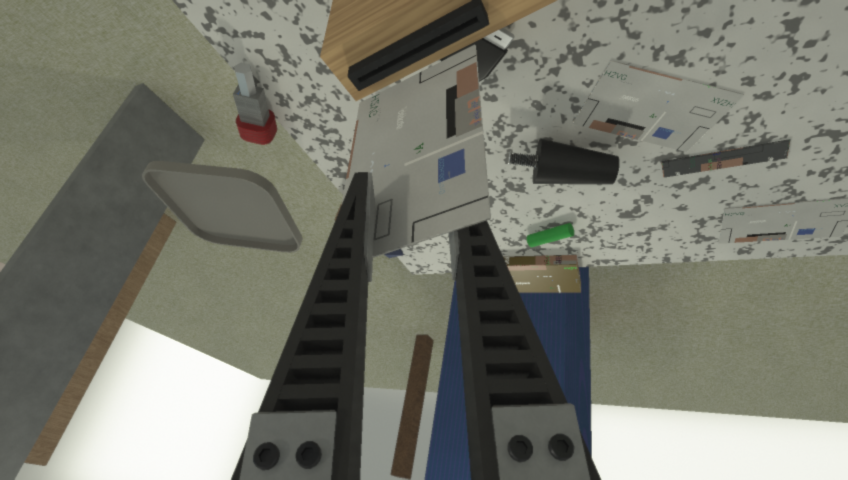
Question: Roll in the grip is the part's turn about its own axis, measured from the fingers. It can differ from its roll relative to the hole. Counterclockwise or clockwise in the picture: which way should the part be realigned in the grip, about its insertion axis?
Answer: clockwise

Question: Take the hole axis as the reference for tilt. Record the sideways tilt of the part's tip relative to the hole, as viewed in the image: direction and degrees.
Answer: Right, 2°

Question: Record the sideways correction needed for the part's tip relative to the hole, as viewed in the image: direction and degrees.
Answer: Left, 2°

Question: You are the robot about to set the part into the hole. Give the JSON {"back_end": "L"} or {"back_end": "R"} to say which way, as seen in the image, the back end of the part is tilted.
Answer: {"back_end": "L"}

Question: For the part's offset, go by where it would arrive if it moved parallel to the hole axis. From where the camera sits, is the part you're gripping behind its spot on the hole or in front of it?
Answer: Behind

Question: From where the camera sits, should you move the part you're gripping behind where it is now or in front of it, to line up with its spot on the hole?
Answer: In front
